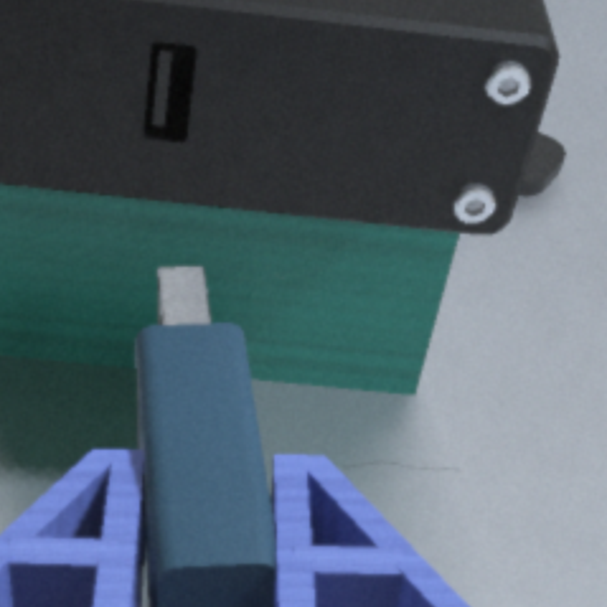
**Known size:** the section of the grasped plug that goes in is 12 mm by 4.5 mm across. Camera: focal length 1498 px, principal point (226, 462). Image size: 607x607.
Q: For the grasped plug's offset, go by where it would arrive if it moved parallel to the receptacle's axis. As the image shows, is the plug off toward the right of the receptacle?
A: Yes
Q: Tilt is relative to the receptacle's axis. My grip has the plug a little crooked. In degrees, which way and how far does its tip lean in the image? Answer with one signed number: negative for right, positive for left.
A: 6°
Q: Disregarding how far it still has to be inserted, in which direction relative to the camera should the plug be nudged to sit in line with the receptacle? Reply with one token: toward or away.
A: toward
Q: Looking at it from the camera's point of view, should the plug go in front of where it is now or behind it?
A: front
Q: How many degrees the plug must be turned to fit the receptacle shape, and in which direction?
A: 5° clockwise
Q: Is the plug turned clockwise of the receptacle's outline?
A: No.
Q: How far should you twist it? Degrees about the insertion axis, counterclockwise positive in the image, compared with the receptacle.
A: -5
